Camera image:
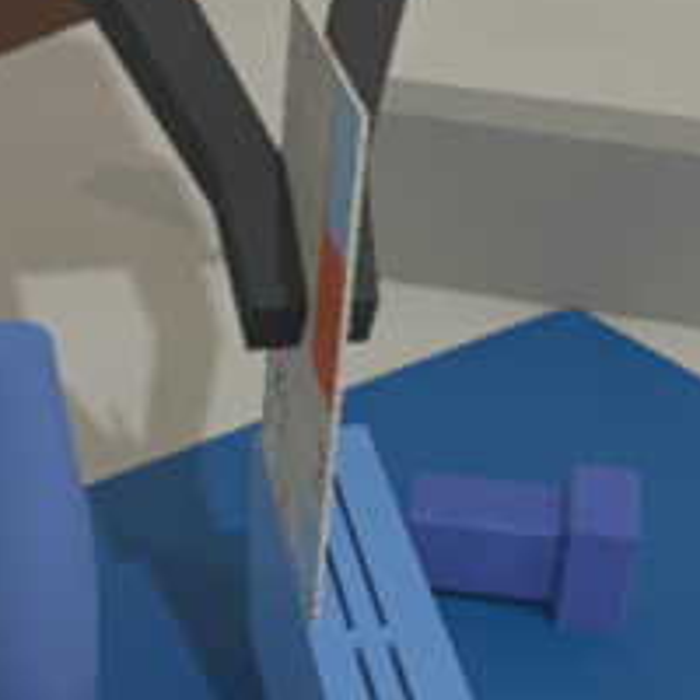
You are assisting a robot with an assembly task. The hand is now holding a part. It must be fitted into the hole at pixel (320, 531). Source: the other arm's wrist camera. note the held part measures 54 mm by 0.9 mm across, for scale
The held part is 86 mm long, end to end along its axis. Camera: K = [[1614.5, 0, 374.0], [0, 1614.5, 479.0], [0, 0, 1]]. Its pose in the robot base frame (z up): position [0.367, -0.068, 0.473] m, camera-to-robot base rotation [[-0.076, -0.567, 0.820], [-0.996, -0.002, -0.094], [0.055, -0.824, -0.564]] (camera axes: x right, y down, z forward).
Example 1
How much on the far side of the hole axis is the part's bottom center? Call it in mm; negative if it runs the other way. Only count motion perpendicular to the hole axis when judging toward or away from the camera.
-1
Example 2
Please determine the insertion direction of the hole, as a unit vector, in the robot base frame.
[0.00, 0.00, -1.00]
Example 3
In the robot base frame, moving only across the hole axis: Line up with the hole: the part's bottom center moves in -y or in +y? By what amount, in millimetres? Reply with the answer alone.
-y, 6 mm
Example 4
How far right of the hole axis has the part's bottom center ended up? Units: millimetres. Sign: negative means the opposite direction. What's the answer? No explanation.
-6
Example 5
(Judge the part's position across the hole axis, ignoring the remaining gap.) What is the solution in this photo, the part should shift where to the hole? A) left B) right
B
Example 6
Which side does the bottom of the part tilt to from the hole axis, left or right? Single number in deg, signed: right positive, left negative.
-2
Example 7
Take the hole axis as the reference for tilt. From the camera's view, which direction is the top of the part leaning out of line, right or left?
Right
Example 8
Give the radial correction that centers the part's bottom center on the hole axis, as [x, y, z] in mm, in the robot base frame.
[0.7, -5.9, 0.0]
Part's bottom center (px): [287, 527]
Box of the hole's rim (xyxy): [290, 448, 354, 626]
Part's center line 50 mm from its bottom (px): [308, 268]
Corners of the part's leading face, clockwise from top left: [261, 447], [266, 447], [316, 619], [311, 619]
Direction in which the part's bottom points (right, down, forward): [-0.10, 0.83, 0.55]
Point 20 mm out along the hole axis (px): [324, 435]
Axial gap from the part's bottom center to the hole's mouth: 1 mm
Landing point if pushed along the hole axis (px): [287, 533]
